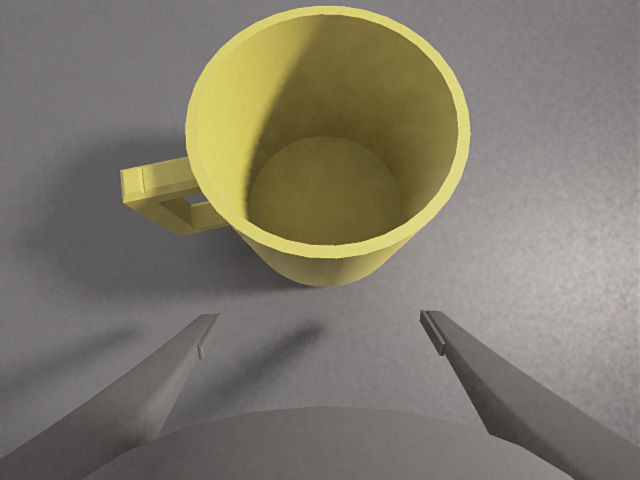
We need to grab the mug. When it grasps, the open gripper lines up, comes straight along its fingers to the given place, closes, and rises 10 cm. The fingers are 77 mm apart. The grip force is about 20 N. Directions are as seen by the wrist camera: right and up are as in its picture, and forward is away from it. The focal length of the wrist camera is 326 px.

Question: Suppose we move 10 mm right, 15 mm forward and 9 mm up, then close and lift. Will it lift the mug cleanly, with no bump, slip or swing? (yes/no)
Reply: no

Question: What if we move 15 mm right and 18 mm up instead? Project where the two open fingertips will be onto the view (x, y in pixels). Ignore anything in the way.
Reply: (259, 272) and (457, 270)

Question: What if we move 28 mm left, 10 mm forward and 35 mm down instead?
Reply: (163, 395) and (347, 392)

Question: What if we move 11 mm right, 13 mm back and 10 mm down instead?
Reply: (242, 356) and (463, 353)

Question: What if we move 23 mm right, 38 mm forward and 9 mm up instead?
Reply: (289, 281) and (441, 279)

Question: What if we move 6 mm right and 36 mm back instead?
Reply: (204, 348) and (479, 344)
